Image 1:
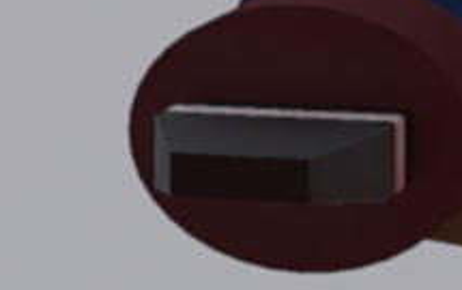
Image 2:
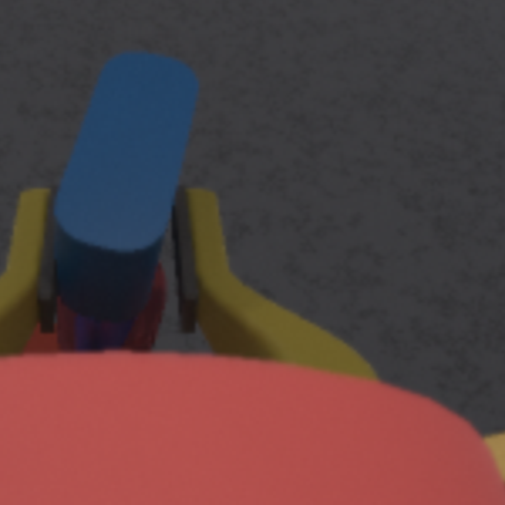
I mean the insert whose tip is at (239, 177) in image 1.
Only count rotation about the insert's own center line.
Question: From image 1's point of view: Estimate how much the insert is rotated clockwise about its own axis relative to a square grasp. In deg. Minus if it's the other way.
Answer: -13
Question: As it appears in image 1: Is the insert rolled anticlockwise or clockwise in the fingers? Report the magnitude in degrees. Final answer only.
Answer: 13° anticlockwise
